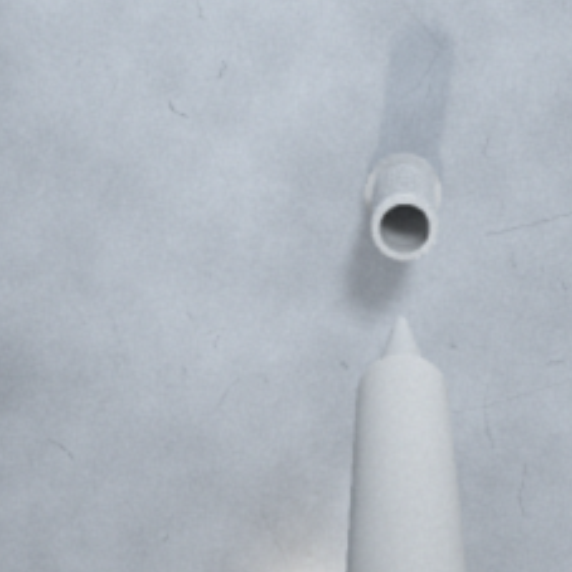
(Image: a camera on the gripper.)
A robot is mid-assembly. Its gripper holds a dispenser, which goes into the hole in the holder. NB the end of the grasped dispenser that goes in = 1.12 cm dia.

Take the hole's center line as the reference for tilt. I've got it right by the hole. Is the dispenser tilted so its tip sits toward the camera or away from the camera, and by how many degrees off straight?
Tip toward the camera, 4°
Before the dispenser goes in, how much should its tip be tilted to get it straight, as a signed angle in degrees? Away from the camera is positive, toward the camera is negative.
+4°
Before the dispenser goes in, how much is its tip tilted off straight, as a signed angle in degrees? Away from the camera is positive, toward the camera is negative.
-4°
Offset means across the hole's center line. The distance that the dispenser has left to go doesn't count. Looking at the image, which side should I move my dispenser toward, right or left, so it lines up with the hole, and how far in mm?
Right, 1.5 mm
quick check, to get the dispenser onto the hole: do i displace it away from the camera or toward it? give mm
toward the camera, 2.9 mm
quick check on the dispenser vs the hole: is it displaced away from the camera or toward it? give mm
away from the camera, 2.9 mm
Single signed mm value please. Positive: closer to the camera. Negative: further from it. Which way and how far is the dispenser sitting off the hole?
-2.9
